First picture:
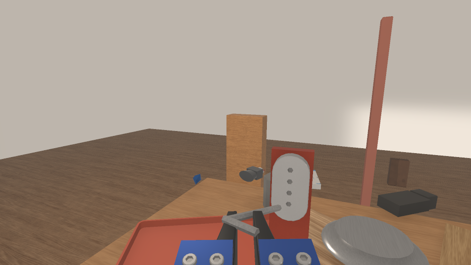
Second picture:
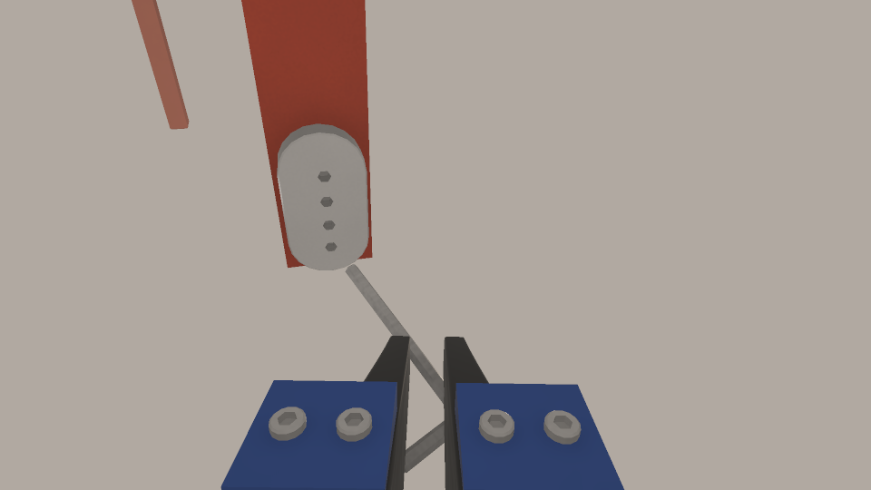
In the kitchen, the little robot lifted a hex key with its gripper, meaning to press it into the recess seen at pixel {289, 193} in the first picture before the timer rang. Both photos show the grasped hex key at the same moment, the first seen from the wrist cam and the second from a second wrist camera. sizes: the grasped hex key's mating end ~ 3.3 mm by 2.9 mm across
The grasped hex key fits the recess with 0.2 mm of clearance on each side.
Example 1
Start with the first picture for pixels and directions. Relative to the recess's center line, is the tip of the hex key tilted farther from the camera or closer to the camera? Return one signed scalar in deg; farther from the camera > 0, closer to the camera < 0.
12
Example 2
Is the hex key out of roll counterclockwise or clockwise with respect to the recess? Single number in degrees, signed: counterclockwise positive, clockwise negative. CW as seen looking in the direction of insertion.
1
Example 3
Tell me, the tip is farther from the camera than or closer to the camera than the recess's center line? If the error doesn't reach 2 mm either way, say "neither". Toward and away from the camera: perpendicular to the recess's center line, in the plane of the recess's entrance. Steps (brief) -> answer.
The first picture: tip at (279, 207), recess at (289, 193)
The second picture: tip at (350, 268), recess at (326, 201)
Let g be the gap along the axis, d the offset away from the first picture's camera, and s the offset to the right in the first picture
s ≈ -3.7 mm
In the first picture it looks 9.1 mm out along the axis: 0.42 g + 0.91 d + 0.02 s = 9.1
In the second picture it looks 17.0 mm out along the axis: 0.48 g - 0.85 d - 0.21 s = 17.0
Solving: g = 28.4 mm, d = -3.0 mm
Answer: Closer
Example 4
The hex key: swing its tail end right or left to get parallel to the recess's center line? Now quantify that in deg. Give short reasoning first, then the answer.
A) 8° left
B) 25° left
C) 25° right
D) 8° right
Tip at (279, 207)
30 mm back along its center line: (246, 215)
If it were straight, that would be at (270, 240)
The difference has a component of 29.1 px left
At about 2.27 px/mm, that's 29.1 / 2.27 = 12.8 mm
Its tail end leans asin(12.8 / 30) = 25° that way, so its tip points right
Answer: C
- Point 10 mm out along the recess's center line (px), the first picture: (287, 199)
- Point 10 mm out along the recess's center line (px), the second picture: (329, 219)
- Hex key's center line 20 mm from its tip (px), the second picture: (396, 329)
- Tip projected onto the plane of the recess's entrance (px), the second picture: (338, 211)
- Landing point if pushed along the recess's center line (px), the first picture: (284, 187)
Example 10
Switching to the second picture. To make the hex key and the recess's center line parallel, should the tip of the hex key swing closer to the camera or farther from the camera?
Farther
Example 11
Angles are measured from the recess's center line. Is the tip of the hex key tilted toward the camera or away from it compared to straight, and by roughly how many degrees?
Toward the camera, 19°
